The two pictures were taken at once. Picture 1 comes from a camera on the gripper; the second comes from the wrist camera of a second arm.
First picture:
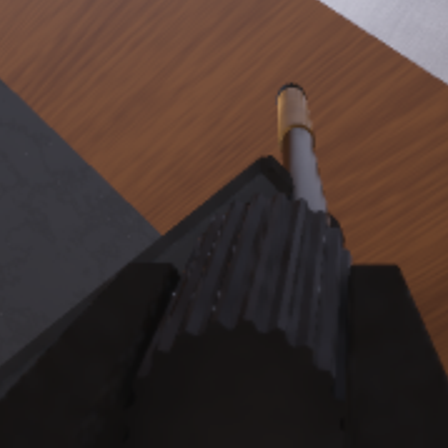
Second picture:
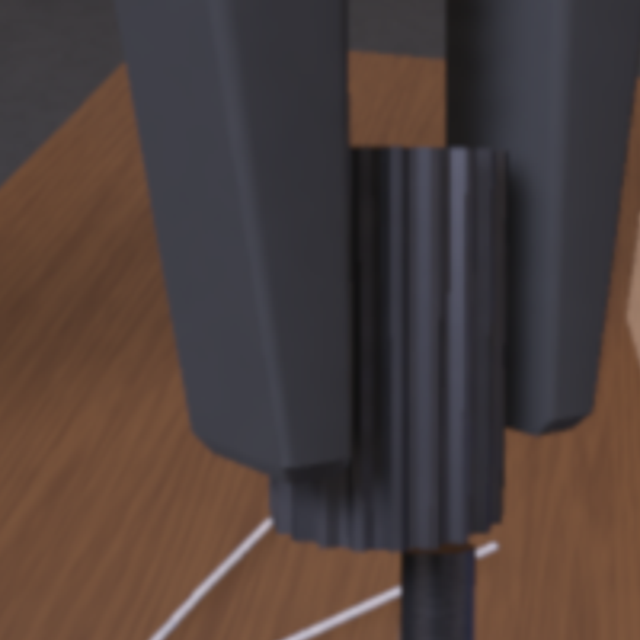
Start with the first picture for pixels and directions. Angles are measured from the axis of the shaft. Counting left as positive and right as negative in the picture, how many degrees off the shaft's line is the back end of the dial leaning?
5.9°
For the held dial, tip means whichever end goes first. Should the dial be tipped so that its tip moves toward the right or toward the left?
Its tip should move toward the left.
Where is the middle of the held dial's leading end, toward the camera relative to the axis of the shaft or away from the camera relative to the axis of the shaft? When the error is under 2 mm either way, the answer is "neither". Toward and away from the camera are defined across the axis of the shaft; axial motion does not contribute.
neither
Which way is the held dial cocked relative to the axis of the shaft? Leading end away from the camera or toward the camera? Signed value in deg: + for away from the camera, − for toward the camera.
-5.8
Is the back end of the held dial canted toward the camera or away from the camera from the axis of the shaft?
away
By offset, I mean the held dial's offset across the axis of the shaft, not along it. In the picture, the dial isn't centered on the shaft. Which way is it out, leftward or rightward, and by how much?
Leftward, 3.9 mm
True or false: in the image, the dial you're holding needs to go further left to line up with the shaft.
False
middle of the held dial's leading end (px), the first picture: (271, 275)
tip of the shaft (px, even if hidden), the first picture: (312, 267)
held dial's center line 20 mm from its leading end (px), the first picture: (241, 406)
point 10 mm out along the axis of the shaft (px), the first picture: (317, 307)
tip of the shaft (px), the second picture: (438, 546)
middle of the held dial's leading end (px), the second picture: (388, 514)
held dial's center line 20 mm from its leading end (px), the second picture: (387, 203)
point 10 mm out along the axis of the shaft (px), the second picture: (440, 397)
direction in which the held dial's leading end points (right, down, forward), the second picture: [-0.02, 0.99, 0.15]
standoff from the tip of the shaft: 2.5 mm
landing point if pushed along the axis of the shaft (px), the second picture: (388, 553)
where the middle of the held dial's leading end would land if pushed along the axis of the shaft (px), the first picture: (271, 266)
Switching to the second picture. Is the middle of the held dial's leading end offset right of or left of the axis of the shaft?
left
